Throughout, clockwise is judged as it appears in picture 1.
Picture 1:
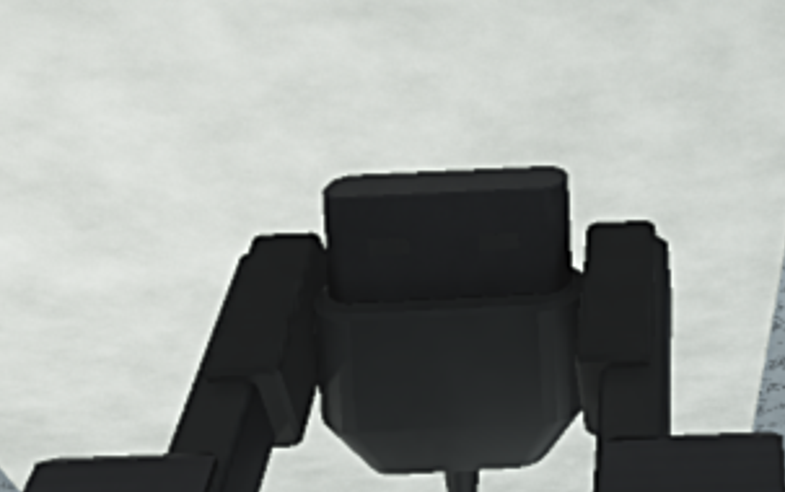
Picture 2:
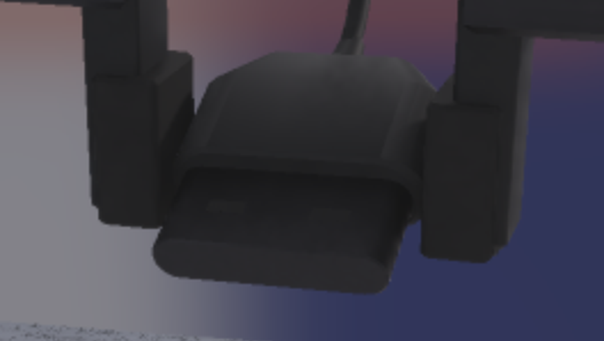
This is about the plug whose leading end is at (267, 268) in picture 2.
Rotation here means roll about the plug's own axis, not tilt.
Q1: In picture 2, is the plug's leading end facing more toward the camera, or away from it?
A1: Toward
